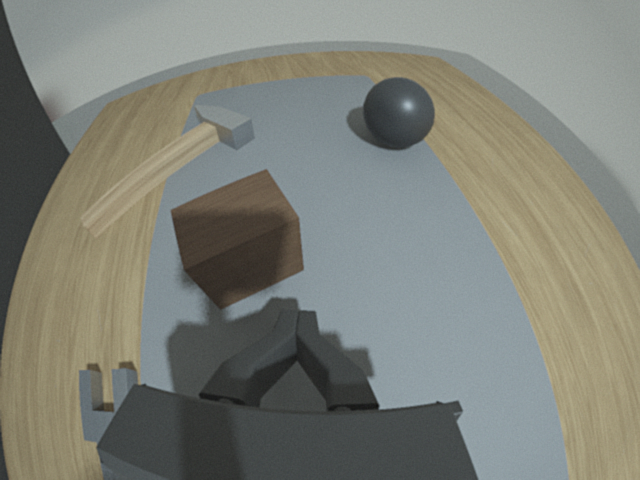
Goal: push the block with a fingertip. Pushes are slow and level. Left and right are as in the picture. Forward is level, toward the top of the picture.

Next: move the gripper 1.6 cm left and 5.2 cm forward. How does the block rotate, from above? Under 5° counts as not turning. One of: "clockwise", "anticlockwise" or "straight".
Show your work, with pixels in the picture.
The push goes from (299, 325) to (275, 239).
In the picture, it goes mostly up.
The center of mass is at (240, 242).
The push's line passes right of the center of mass.
Pushing up, right of the center of mass, turns it counterclockwise.
Answer: anticlockwise

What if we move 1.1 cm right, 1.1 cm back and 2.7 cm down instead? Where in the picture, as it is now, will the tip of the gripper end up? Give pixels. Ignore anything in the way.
(320, 354)

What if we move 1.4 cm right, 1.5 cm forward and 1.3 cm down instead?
(326, 306)

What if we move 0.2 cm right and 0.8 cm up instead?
(301, 321)
